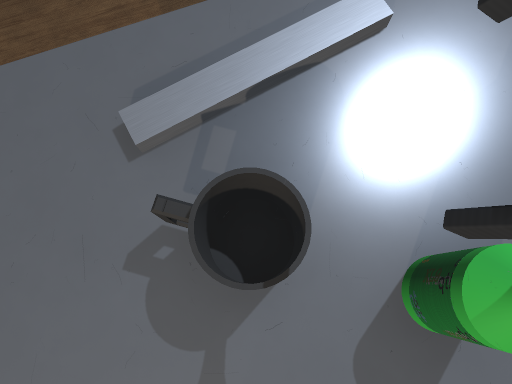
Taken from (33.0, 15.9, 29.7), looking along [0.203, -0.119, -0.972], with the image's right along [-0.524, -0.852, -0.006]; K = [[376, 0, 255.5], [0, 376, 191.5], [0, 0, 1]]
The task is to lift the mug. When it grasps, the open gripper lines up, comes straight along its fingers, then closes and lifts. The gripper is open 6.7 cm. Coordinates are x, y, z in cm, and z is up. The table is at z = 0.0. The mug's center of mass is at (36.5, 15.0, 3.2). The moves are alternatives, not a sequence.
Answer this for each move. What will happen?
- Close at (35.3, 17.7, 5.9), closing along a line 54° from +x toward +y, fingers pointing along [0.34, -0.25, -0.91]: A finger hits the mug on the way in.
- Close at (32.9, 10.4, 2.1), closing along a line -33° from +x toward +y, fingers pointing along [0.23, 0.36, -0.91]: The fingers miss it, and close on air.
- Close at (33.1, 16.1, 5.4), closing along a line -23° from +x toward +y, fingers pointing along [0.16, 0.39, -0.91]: It's held firmly, and lifts cleanly.
